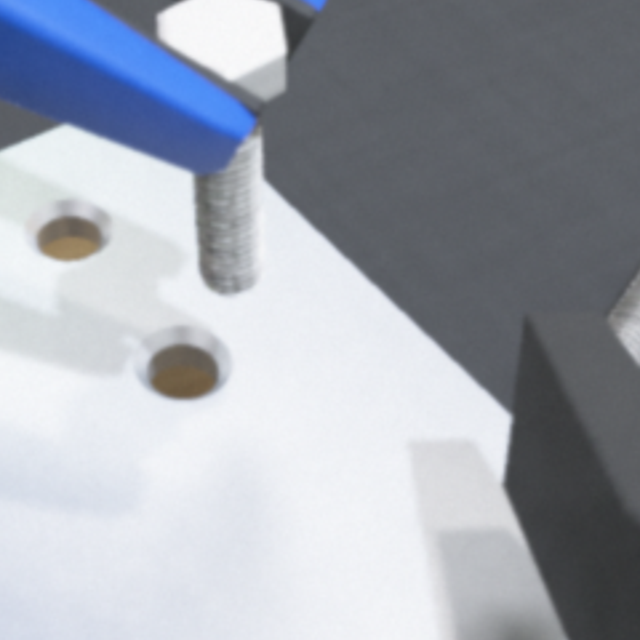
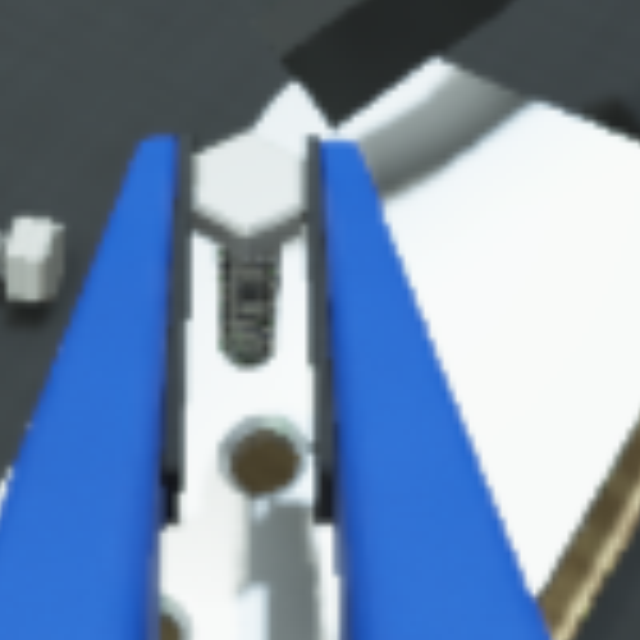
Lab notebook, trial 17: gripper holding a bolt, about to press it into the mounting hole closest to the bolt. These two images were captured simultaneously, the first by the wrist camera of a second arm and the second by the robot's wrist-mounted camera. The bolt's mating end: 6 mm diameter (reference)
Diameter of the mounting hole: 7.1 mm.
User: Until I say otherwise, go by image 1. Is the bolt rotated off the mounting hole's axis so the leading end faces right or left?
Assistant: Right

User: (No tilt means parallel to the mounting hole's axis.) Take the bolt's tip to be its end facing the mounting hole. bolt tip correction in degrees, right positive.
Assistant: -2.6

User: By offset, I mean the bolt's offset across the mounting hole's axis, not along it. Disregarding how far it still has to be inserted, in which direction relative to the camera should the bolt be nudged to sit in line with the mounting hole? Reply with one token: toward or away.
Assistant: away

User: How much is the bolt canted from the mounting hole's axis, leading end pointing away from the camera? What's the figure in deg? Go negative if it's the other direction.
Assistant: 6.1

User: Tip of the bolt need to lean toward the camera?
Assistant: Yes
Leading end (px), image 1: (231, 272)
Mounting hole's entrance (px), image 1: (182, 362)
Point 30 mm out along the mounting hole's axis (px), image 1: (182, 123)
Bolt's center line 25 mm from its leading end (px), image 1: (222, 72)
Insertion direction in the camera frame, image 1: [0.05, 0.79, 0.60]
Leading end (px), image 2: (248, 345)
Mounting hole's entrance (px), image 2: (263, 455)
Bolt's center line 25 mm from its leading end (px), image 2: (248, 209)
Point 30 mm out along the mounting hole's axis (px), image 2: (226, 312)
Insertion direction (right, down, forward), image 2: [0.12, 0.55, 0.82]
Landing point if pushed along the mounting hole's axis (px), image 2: (264, 412)
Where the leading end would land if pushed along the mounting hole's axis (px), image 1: (228, 380)

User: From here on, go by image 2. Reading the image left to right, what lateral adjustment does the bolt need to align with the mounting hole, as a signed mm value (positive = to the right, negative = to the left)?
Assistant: -1.2 mm

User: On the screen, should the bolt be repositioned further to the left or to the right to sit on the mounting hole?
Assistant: It should be repositioned further to the left.
